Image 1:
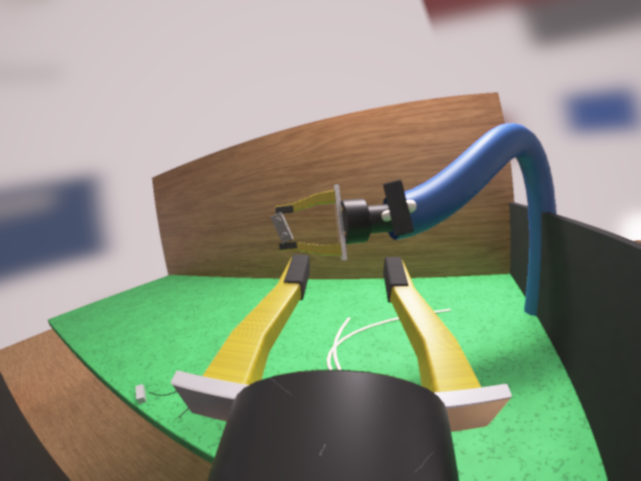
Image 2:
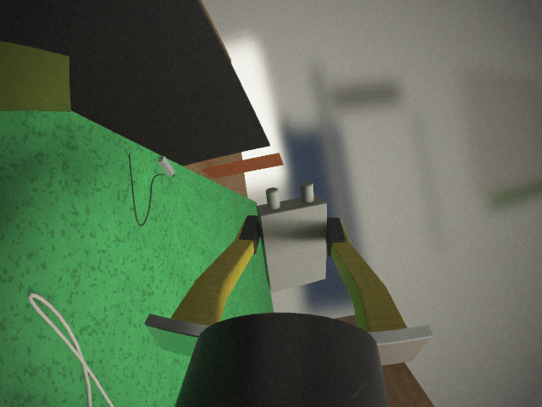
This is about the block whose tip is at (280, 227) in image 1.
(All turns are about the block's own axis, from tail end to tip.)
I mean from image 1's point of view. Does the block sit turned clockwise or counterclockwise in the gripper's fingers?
counterclockwise

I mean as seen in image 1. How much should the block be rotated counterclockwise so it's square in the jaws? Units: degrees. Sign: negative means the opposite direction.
-19
